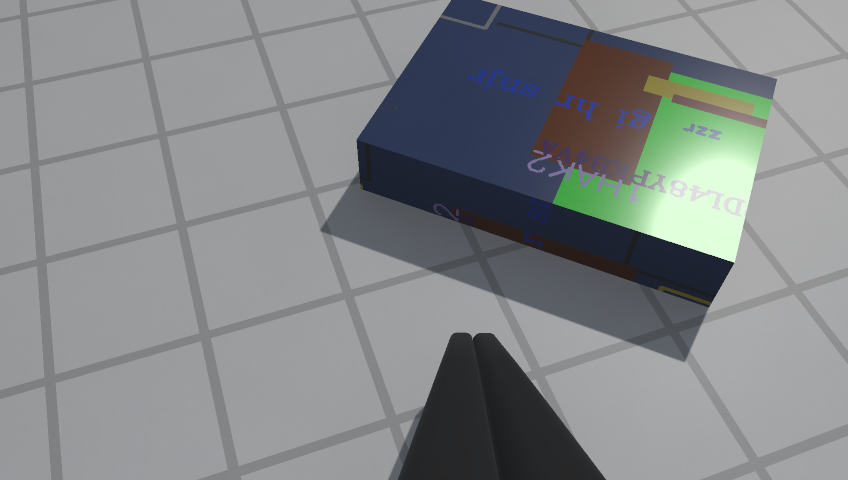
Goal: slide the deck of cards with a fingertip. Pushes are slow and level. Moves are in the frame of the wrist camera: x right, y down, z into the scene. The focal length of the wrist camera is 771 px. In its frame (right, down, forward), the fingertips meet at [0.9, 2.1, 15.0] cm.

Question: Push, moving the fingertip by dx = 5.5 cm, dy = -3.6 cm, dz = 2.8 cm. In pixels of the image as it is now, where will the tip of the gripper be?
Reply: [704, 176]

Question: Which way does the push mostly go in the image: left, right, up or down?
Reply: right

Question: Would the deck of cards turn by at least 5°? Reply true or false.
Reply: true

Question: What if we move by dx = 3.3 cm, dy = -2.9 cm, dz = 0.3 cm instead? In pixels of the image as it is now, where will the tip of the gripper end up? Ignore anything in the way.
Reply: [638, 199]
